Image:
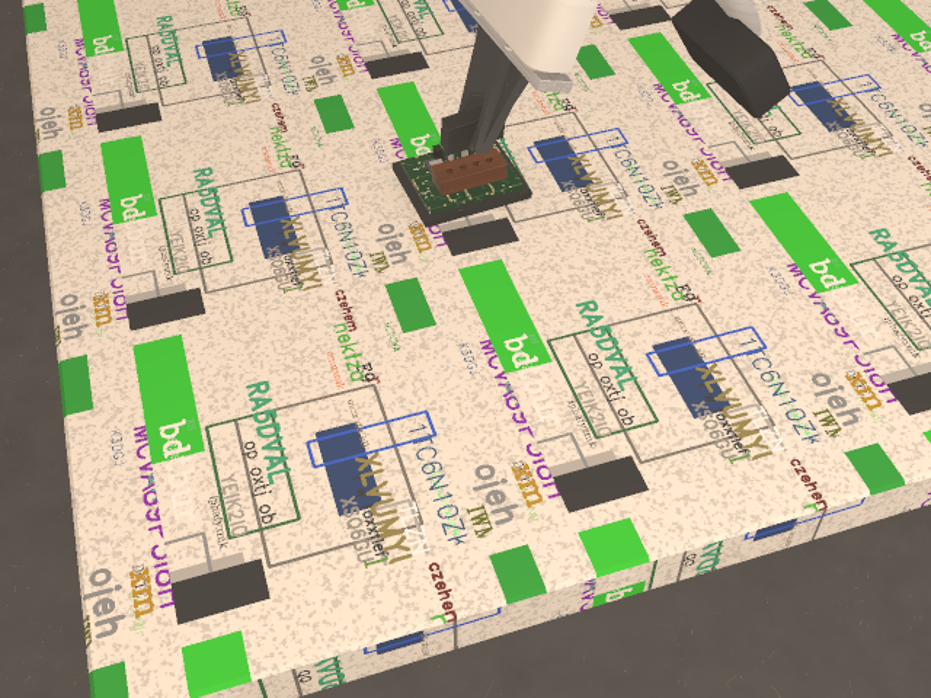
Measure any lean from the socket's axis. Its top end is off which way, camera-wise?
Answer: Toward the camera.
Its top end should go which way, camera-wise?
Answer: Away from the camera.
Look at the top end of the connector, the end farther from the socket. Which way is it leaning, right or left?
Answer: Right
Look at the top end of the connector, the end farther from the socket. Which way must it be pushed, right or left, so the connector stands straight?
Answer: Left
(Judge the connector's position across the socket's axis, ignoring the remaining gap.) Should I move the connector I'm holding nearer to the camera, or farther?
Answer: I should move it farther.
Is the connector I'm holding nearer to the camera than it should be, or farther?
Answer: It's nearer than it should be.
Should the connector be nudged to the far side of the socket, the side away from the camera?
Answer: Yes
